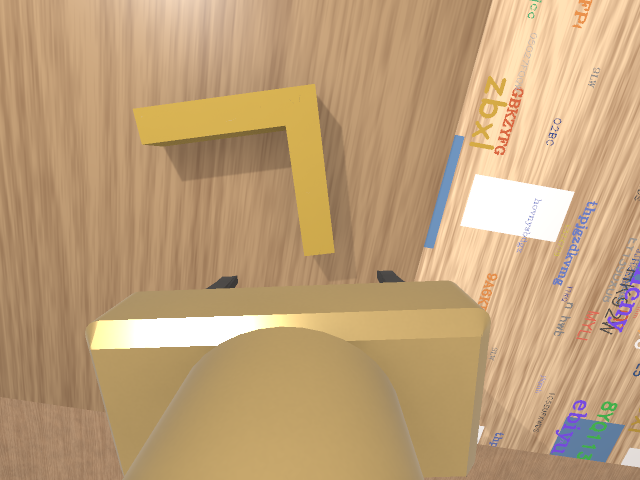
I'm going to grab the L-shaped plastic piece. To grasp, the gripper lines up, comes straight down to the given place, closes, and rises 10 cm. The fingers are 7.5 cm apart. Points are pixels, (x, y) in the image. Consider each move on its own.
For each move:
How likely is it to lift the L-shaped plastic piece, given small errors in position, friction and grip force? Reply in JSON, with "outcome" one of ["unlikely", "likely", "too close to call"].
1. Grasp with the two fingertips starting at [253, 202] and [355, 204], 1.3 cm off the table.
{"outcome": "likely"}
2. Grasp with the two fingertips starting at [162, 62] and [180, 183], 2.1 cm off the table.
{"outcome": "likely"}
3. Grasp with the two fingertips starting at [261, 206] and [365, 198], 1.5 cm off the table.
{"outcome": "likely"}
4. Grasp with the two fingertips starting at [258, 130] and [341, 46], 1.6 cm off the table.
{"outcome": "too close to call"}
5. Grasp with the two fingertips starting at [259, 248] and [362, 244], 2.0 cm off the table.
{"outcome": "likely"}
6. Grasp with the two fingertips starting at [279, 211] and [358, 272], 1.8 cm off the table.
{"outcome": "unlikely"}
